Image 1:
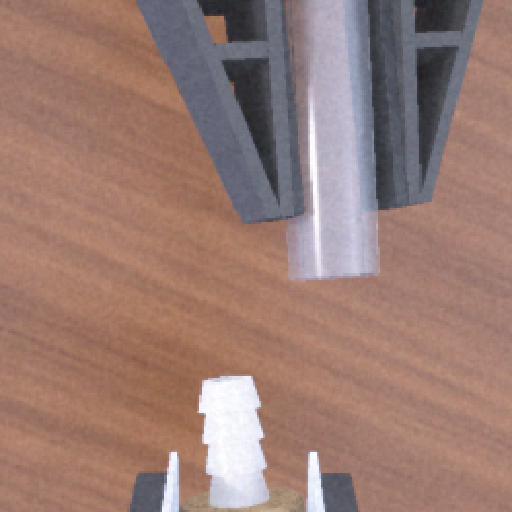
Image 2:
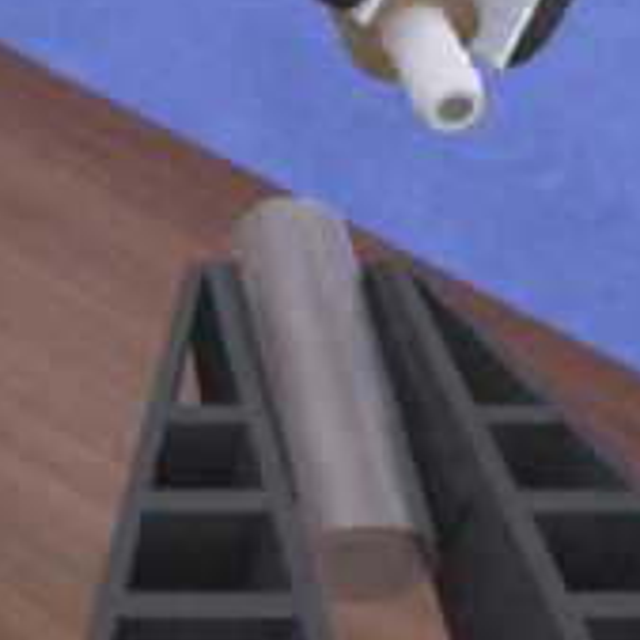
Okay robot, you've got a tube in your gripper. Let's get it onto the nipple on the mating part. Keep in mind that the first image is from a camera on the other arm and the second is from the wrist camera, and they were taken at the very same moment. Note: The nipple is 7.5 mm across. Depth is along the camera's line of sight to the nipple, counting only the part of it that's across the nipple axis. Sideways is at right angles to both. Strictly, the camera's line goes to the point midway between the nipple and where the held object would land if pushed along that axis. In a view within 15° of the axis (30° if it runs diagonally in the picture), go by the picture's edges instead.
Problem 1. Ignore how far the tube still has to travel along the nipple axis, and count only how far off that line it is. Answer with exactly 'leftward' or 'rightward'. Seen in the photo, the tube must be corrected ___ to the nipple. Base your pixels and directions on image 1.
leftward
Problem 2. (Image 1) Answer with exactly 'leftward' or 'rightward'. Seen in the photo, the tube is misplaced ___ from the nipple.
rightward
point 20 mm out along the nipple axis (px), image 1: (209, 208)
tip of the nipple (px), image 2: (454, 109)
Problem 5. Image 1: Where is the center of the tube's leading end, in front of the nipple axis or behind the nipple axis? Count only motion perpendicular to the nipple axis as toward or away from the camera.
behind
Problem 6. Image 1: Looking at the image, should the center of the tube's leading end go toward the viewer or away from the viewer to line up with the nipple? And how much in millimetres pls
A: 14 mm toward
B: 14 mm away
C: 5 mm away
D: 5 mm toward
A
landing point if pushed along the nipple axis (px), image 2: (266, 170)
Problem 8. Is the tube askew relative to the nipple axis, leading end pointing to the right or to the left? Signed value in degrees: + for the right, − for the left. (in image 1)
-2
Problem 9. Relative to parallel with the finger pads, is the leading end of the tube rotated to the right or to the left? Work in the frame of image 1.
left
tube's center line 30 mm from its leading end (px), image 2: (344, 487)
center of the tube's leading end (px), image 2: (286, 235)
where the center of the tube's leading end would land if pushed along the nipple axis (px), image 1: (341, 356)
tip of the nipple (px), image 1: (226, 379)
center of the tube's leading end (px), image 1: (334, 278)
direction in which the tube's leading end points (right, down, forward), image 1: [0.06, 0.99, 0.12]
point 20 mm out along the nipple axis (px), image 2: (524, 242)
